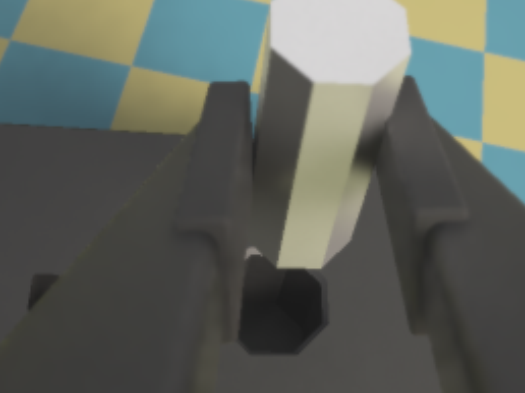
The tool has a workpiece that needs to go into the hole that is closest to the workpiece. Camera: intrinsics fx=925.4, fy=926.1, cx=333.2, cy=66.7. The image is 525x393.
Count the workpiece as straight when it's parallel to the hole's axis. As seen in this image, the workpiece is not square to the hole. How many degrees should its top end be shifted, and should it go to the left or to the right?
3 degrees, to the right
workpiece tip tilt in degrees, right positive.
3
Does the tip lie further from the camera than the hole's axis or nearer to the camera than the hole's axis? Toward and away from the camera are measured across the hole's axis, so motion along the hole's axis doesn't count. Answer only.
nearer
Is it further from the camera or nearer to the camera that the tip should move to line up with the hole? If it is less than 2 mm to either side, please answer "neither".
neither
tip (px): (297, 220)
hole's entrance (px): (272, 299)
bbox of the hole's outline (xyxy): [221, 252, 323, 350]
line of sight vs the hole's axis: 25°
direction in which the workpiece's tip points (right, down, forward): [-0.14, 0.61, 0.78]
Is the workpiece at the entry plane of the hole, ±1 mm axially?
no
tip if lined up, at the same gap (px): (300, 216)
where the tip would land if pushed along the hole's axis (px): (269, 303)
